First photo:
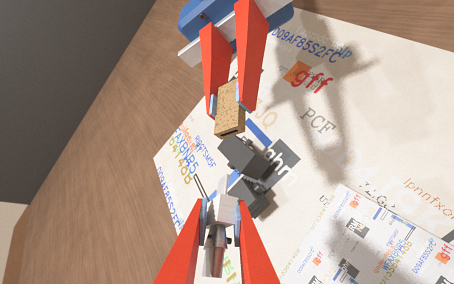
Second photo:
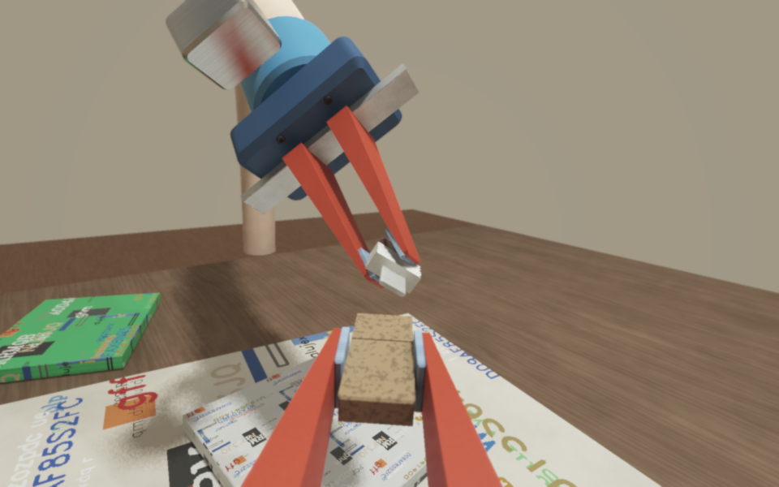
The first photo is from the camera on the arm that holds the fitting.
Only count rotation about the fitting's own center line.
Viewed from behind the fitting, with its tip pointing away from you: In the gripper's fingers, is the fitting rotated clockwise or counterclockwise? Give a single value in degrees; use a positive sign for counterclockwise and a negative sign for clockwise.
-21
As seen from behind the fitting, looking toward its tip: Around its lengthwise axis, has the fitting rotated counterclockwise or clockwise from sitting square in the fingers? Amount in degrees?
Clockwise, 21 degrees
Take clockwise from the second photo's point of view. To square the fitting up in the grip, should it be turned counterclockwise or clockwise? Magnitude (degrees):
Clockwise, 21 degrees
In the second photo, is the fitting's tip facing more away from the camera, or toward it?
Toward
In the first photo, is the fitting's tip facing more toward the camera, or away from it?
Away
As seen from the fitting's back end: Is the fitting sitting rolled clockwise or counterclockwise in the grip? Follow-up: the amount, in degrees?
Clockwise, 21 degrees
